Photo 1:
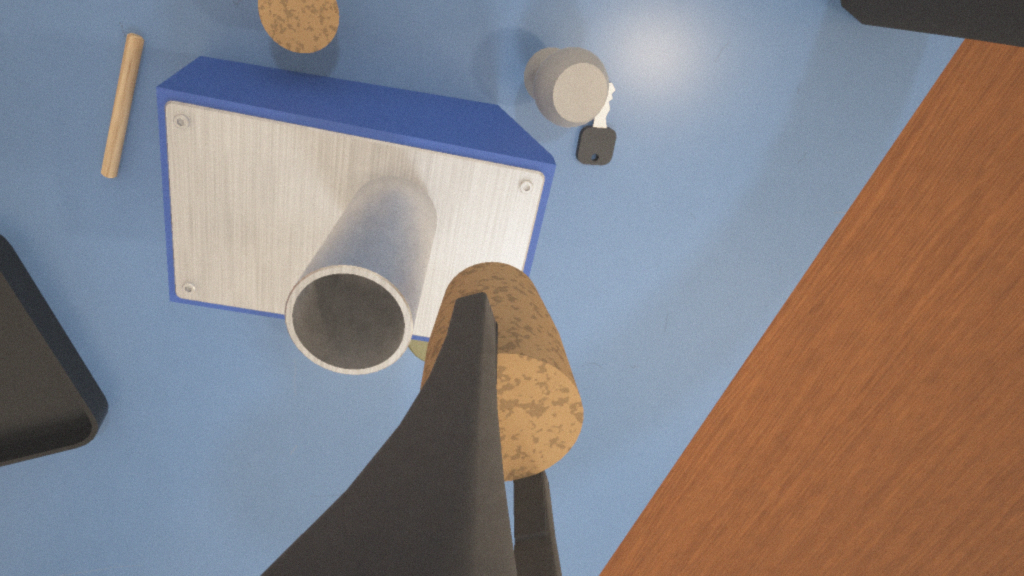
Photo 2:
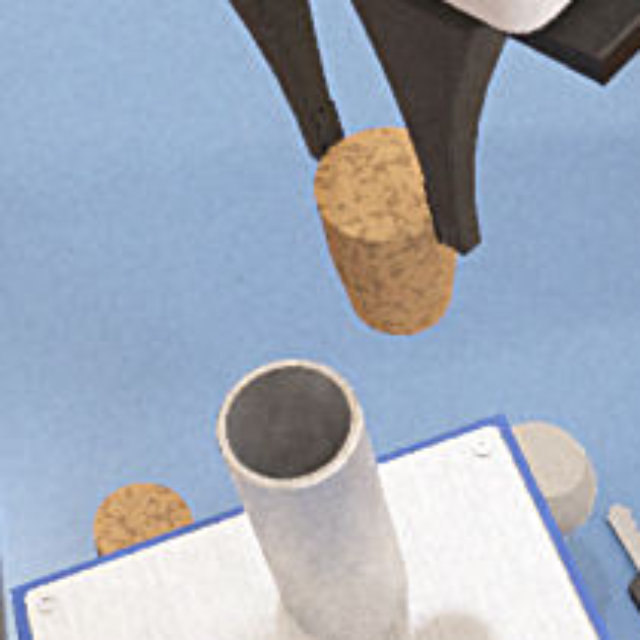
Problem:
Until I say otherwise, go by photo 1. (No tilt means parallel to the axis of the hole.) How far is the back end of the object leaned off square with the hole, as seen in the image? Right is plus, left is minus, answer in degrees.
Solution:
3°
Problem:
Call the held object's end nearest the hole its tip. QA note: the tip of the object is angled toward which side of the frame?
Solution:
Left
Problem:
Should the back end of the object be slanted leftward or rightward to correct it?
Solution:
It should be slanted leftward.
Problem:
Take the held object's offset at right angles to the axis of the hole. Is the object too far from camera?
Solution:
No
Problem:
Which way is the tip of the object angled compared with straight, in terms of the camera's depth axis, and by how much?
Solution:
Toward the camera, 2°
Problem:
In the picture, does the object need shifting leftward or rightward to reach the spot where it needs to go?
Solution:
It needs shifting leftward.
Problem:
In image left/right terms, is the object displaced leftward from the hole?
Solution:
No
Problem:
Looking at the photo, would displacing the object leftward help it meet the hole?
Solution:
Yes
